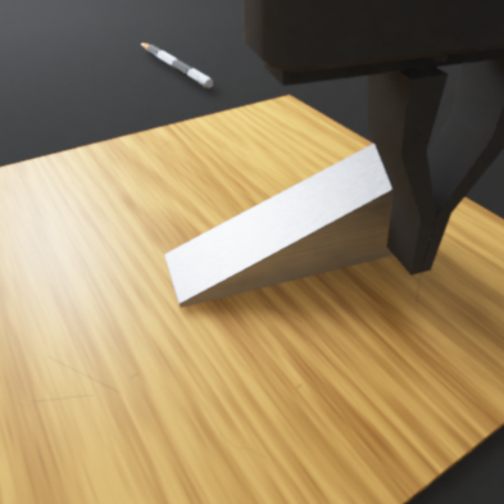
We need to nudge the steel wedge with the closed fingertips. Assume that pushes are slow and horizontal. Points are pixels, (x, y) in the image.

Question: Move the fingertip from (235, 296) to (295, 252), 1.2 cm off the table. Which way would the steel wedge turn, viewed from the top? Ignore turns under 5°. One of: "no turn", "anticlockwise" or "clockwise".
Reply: clockwise
